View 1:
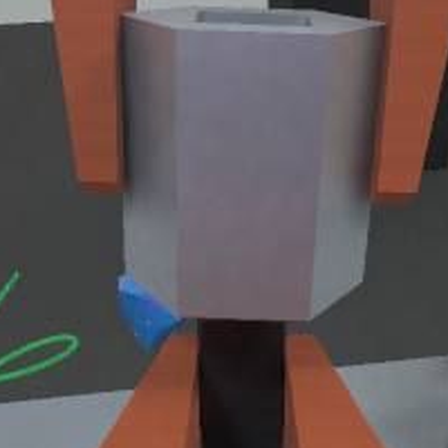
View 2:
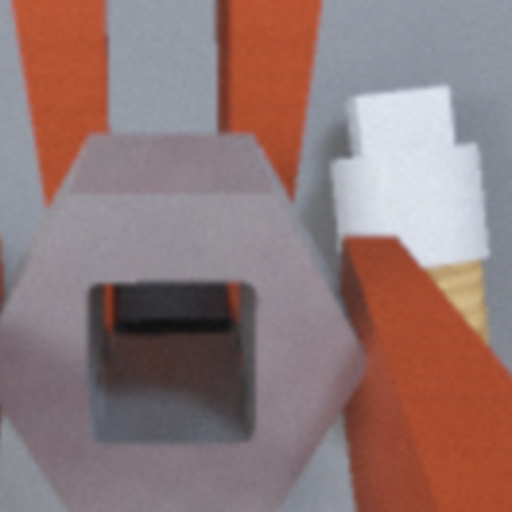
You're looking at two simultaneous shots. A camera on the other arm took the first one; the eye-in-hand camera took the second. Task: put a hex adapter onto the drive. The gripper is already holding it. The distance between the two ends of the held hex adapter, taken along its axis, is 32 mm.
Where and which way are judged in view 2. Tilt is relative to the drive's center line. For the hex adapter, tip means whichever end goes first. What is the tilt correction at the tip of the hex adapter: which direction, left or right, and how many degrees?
Left, 2°
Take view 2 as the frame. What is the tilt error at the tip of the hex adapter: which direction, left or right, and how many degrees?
Right, 2°
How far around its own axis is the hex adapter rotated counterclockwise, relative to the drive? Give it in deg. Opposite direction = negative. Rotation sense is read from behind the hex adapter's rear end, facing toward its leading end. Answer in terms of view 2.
-1
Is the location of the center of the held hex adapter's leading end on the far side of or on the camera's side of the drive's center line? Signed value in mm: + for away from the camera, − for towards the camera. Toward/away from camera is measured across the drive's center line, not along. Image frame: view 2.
-12
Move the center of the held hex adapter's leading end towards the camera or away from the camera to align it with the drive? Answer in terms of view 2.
away
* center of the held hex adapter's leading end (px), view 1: [244, 279]
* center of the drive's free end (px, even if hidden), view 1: [241, 254]
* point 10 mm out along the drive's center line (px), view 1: [241, 185]
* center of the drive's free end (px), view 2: [175, 383]
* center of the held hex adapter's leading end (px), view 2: [171, 270]
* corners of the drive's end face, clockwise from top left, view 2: [122, 334], [227, 332], [228, 431], [124, 434]
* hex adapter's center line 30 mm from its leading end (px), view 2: [172, 358]
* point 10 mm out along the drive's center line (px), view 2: [179, 417]
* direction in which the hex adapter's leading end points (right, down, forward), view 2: [0.00, -0.25, 0.97]
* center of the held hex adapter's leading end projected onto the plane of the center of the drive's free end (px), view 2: [171, 268]
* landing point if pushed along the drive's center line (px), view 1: [244, 284]
